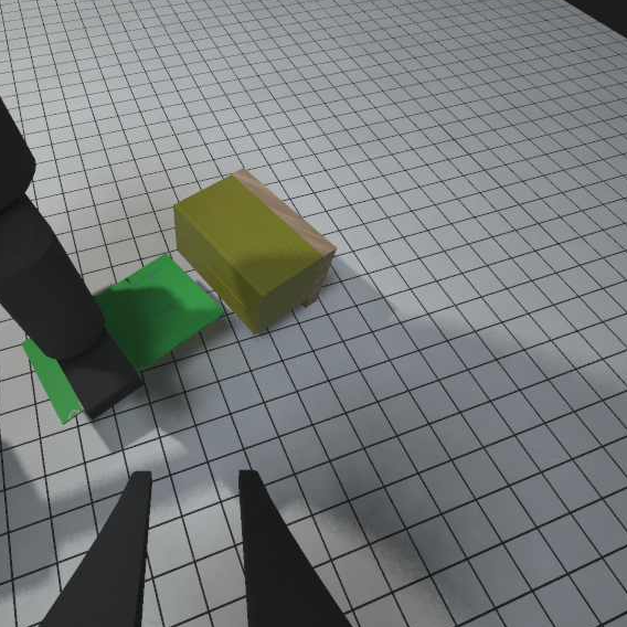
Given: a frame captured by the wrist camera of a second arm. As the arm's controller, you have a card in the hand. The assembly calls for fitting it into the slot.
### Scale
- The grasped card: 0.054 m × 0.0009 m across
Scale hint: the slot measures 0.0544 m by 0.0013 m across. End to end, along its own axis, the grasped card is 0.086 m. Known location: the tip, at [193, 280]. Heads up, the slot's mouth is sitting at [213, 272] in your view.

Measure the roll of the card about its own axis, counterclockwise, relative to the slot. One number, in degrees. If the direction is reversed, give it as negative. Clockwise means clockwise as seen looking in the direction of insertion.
11

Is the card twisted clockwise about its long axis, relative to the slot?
No

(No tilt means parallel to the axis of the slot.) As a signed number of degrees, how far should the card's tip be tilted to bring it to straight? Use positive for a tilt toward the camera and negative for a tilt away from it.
-5°

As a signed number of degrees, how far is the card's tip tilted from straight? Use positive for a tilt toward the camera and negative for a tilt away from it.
+5°

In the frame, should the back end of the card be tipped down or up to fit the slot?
up

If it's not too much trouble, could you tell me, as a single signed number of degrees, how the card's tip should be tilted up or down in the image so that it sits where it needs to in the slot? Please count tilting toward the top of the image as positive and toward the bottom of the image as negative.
-2°
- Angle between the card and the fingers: 90°
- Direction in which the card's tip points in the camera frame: [0.80, -0.54, 0.25]
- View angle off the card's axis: 76°

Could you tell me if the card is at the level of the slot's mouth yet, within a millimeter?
No
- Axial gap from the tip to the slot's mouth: 11.7 mm
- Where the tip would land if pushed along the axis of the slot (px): [212, 269]
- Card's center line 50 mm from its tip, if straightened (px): [106, 332]
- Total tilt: 5°
